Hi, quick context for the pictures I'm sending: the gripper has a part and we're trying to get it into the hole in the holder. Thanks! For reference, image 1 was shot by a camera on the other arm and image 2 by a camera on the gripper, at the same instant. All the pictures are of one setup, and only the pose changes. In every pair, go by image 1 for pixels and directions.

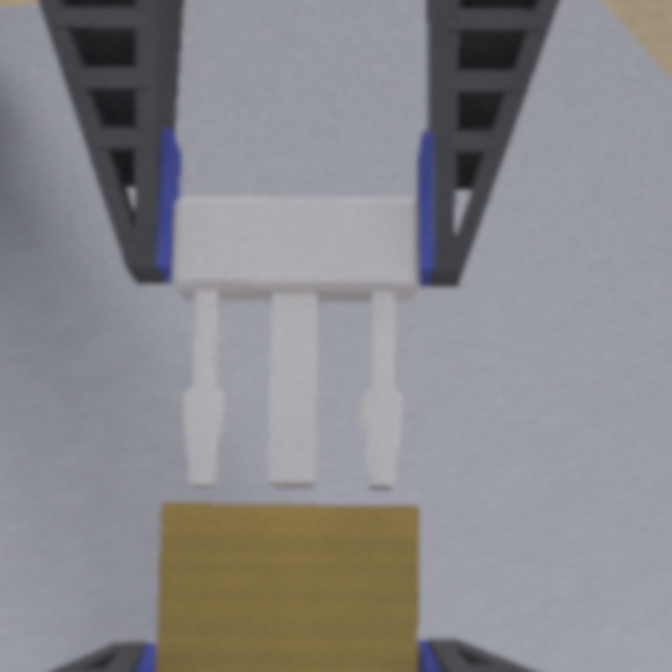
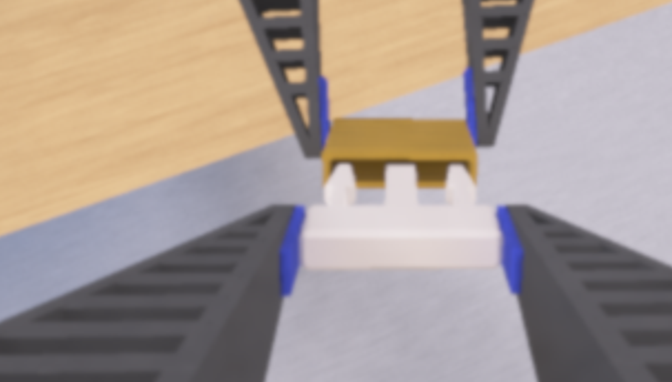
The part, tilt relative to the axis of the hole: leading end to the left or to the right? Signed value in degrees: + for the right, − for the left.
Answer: 0
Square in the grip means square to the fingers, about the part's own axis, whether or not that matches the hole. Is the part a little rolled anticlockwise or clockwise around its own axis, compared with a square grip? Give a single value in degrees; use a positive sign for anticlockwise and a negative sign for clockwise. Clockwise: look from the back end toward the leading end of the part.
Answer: 0
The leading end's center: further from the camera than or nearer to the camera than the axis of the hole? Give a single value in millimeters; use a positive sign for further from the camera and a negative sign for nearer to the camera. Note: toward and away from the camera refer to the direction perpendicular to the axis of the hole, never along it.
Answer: 0.0
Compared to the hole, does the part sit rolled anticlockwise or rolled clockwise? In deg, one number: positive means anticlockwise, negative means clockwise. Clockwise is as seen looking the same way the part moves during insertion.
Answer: 0

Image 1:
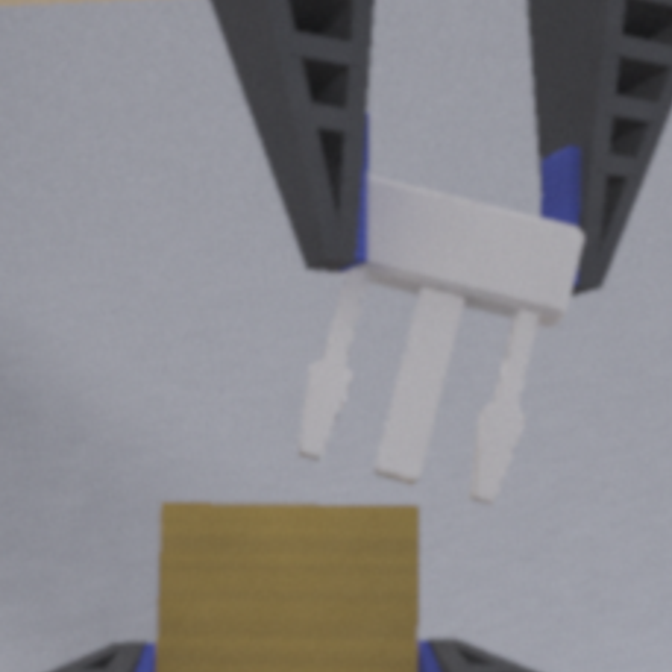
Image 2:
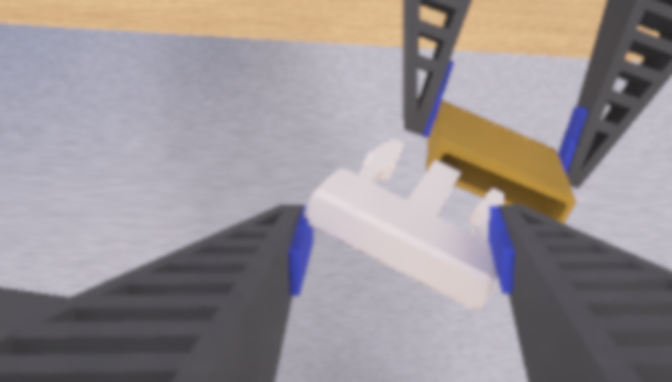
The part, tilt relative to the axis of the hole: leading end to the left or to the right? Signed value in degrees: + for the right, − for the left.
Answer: -14
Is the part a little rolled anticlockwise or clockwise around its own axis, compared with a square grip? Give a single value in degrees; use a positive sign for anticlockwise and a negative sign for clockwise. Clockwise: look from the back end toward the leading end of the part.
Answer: -23
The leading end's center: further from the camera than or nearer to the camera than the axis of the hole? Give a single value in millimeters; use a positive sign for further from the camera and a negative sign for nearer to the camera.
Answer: 0.7
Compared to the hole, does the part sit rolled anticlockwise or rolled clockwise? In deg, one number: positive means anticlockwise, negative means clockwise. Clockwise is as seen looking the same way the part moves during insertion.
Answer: 1

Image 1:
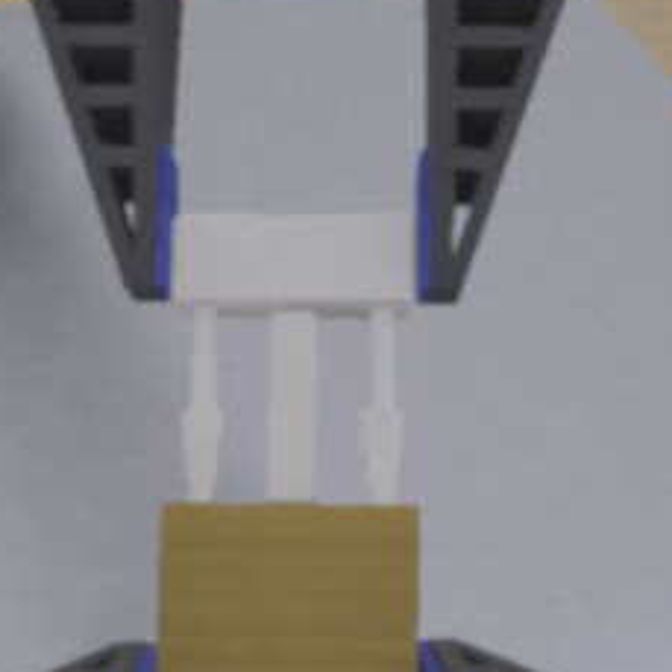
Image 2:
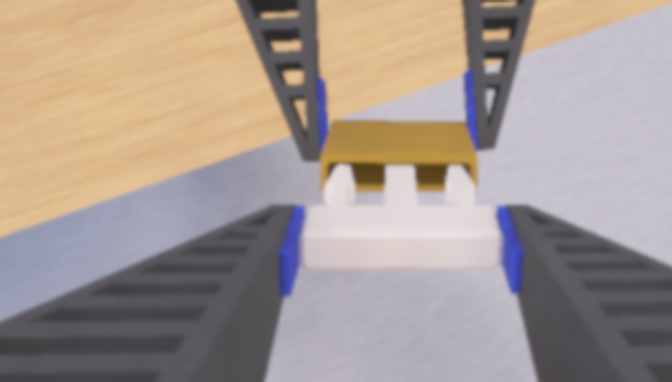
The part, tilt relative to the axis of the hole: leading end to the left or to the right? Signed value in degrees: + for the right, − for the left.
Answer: 0
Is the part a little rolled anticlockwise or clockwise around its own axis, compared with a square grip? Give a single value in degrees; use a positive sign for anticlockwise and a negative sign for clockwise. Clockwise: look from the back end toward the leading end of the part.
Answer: 0
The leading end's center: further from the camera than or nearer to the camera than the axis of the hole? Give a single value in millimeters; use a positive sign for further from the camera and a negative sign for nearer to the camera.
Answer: 0.0
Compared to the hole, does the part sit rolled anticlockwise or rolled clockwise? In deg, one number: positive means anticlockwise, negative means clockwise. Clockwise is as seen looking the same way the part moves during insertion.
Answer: 0
